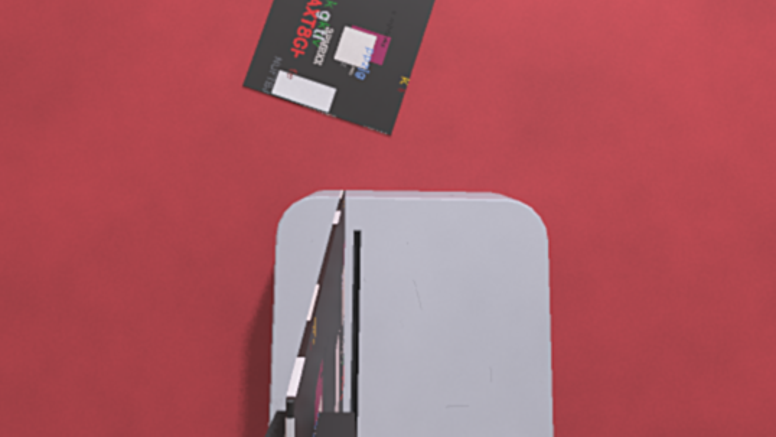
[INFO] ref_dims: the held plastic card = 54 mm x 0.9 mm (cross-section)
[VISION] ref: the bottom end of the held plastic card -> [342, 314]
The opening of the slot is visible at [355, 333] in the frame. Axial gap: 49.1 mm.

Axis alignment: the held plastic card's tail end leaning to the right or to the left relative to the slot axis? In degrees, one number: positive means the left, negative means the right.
0
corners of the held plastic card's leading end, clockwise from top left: [341, 196], [345, 196], [343, 433], [339, 433]
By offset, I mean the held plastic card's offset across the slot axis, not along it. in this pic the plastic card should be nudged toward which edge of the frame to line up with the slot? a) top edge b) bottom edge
b
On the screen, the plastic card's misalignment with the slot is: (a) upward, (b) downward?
(a) upward
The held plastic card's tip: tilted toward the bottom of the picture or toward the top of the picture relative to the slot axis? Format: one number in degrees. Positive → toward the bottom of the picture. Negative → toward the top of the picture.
-11
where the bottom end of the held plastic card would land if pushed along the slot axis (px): [353, 277]
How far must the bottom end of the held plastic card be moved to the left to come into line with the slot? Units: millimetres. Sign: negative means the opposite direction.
-1
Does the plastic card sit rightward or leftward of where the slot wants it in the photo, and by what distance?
Leftward, 1 mm
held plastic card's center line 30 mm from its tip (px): [331, 385]
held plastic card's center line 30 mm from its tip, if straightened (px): [331, 351]
